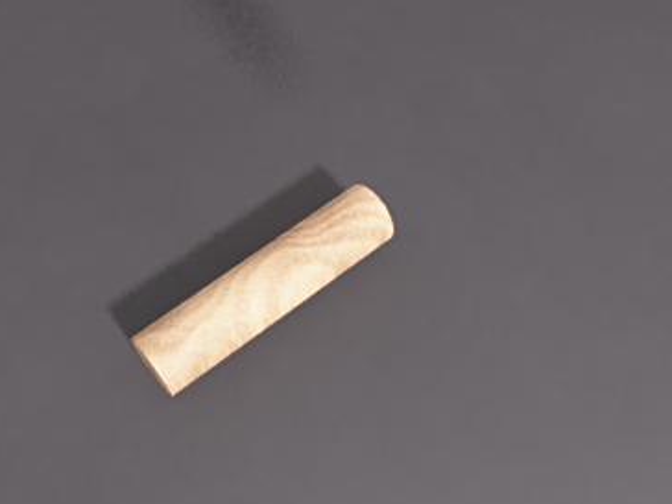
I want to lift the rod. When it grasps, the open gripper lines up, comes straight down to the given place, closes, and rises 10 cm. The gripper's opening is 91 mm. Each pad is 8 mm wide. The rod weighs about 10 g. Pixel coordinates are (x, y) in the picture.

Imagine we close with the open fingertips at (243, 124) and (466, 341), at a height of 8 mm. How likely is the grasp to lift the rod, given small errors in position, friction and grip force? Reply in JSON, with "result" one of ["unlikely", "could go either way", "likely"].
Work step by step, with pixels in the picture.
Way in: clear.
The fingers overlap it by 9 mm from their tips.
Width at the pads: 17 mm
Once gripped, the pads press on it head-on.
Weight: about 10 g
Center of mass: (267, 285), 29 mm horizontally from the middle of where it's gripped
The pads can hold that.
Answer: {"result": "likely"}
